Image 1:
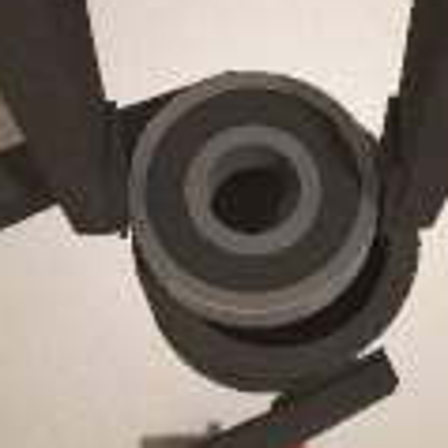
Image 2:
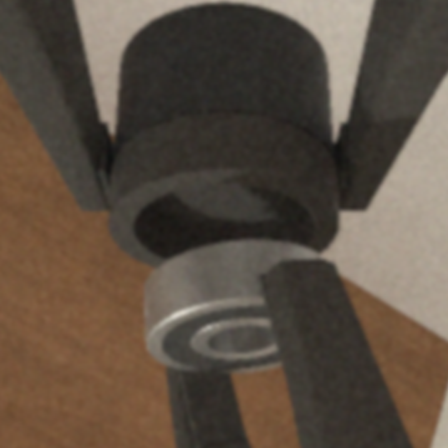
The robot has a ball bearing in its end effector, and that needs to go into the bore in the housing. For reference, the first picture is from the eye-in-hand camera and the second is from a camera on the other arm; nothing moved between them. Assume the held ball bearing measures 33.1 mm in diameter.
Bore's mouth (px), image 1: [276, 235]
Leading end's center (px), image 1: [255, 210]
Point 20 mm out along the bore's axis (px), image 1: [284, 205]
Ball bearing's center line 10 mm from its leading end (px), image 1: [252, 188]
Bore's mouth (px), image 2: [223, 231]
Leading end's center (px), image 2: [237, 286]
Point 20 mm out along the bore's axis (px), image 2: [223, 332]
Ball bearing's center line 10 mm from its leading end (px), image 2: [243, 339]
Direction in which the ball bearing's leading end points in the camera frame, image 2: [-0.09, -0.88, 0.48]
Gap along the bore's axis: 12.5 mm
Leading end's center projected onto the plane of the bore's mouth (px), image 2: [237, 224]
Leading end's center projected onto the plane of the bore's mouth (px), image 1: [253, 228]
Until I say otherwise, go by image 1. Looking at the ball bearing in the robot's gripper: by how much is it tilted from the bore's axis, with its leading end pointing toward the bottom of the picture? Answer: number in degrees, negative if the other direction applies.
+3.9
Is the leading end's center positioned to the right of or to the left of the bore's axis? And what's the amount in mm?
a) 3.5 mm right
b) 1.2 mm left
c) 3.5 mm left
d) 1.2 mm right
c
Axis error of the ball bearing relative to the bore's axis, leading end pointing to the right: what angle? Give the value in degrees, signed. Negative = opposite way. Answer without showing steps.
+4.0
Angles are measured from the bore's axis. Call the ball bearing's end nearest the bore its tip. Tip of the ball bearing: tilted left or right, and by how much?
Right by 4.0°
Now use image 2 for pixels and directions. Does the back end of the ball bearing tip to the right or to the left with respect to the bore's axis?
Right
